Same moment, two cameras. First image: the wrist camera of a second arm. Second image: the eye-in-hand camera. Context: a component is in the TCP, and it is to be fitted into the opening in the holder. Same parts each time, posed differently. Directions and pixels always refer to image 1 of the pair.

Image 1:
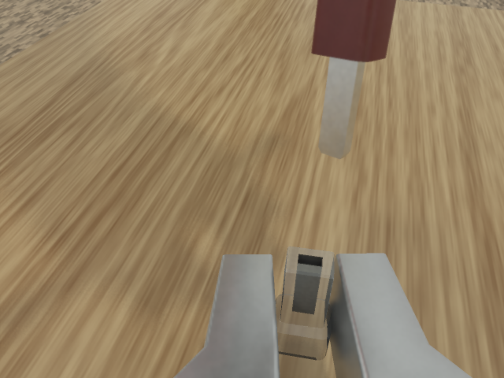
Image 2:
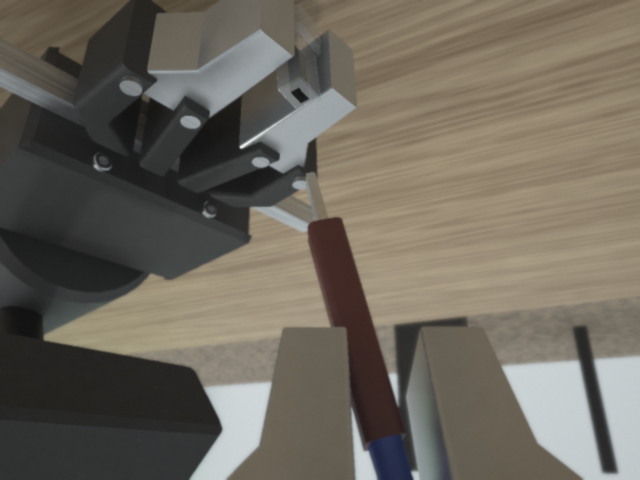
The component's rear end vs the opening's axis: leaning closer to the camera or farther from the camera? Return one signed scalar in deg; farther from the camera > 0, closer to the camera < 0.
9.1
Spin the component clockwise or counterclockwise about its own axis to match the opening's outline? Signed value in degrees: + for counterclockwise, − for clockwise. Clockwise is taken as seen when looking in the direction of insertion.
32.0
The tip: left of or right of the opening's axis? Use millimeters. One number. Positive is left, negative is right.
-1.1
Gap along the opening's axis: 21.4 mm

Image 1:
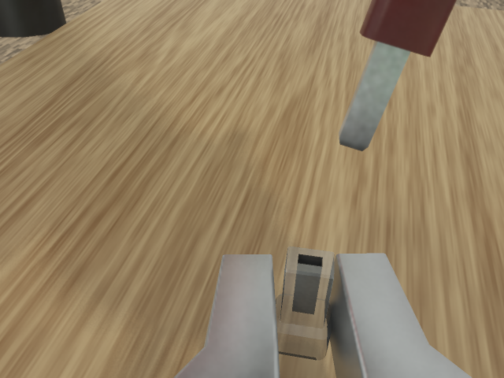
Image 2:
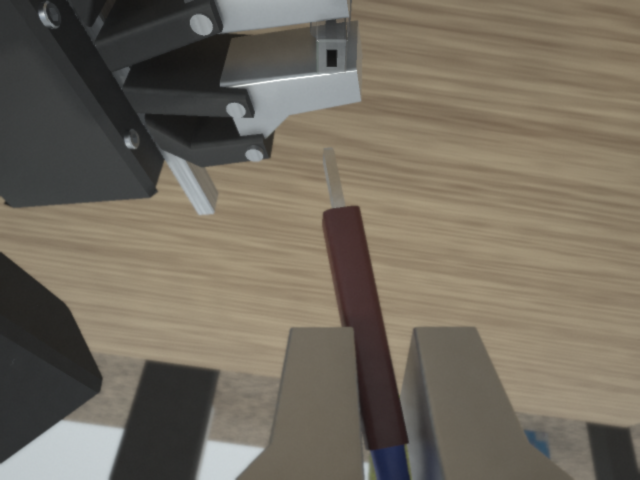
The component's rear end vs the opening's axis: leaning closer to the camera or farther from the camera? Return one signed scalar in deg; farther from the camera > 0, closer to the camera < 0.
10.4
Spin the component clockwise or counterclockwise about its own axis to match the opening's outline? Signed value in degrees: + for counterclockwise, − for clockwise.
0.2
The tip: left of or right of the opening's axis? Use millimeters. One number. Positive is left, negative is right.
-3.1
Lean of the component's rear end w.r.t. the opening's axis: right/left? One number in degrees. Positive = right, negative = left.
12.0
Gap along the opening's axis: 23.8 mm

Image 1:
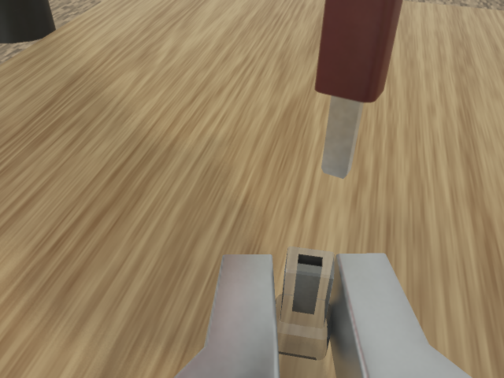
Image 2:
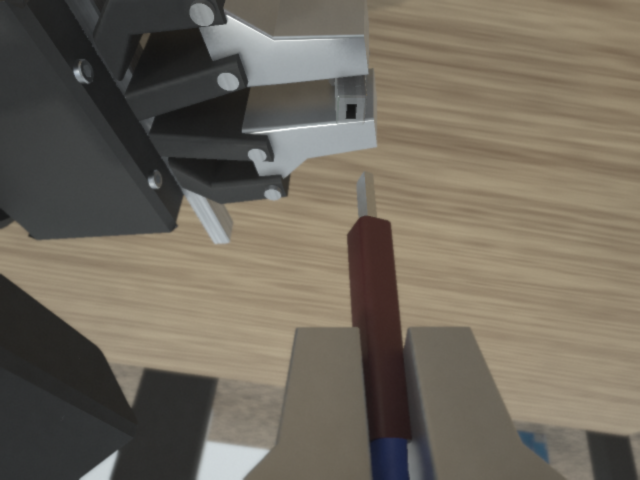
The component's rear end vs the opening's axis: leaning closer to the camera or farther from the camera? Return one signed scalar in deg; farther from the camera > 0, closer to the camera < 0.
0.0
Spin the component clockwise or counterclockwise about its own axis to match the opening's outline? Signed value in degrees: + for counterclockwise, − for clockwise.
20.0
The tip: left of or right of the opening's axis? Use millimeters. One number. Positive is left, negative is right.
-1.8
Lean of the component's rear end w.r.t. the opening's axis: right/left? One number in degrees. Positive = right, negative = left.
0.0
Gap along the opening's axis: 17.0 mm

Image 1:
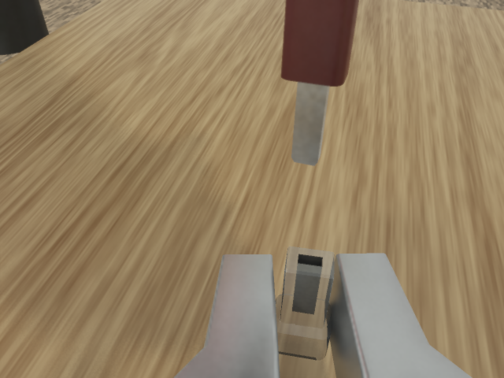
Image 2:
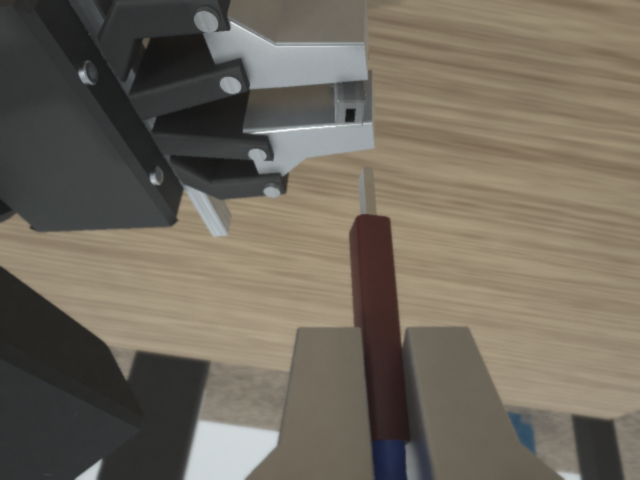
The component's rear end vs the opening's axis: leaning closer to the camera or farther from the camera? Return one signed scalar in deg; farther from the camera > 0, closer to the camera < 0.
0.0
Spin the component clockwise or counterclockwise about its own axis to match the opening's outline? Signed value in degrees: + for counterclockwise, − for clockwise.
9.3
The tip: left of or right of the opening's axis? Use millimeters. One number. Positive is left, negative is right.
2.7
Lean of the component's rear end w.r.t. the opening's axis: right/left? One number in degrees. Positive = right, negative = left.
0.0
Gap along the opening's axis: 18.5 mm

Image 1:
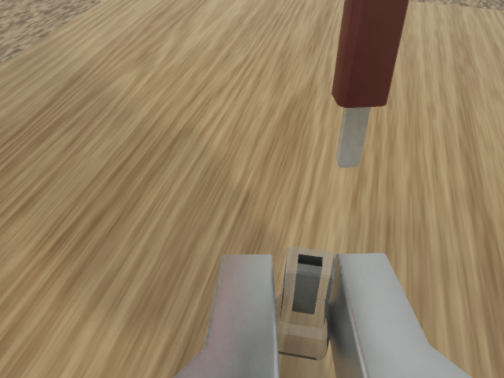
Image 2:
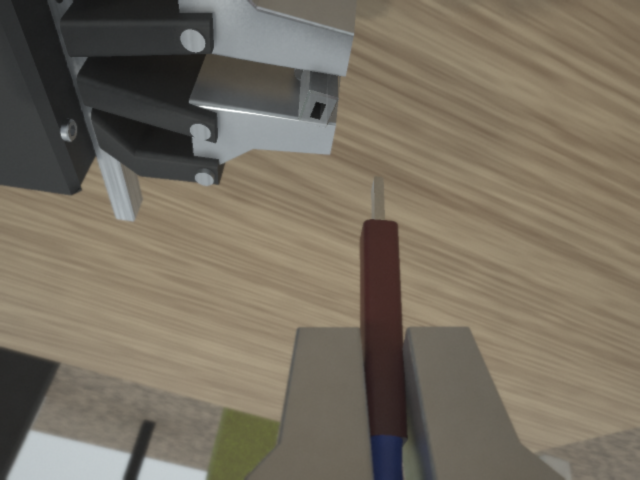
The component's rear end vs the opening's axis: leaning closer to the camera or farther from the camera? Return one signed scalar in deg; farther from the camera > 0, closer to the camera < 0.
-2.0
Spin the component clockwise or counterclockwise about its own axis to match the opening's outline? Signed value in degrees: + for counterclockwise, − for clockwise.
-14.5
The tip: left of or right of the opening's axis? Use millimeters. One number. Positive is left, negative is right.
-3.6
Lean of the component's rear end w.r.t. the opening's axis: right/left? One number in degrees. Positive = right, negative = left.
-0.4
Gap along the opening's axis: 10.8 mm
